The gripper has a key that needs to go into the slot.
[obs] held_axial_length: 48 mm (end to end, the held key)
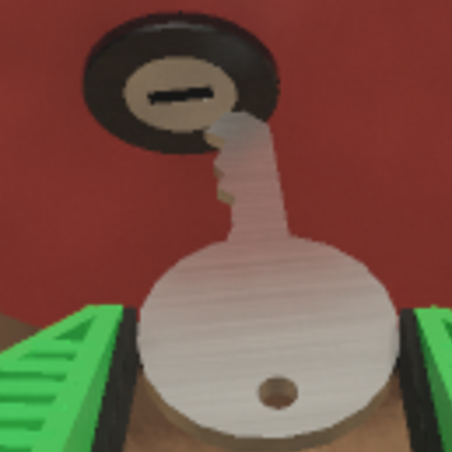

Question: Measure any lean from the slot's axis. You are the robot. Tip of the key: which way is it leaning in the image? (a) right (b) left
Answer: b
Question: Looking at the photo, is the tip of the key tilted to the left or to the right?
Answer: To the left.
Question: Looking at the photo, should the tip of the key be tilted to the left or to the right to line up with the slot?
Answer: To the right.
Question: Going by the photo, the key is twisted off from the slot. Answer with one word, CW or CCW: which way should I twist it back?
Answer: CCW
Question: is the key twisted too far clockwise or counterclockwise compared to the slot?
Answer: clockwise
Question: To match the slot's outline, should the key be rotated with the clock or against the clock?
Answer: against
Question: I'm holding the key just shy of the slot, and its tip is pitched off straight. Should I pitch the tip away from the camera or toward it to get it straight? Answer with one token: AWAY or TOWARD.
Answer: TOWARD
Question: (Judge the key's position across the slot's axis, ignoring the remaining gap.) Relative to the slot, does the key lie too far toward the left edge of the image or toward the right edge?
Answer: It lies too far toward the right edge.
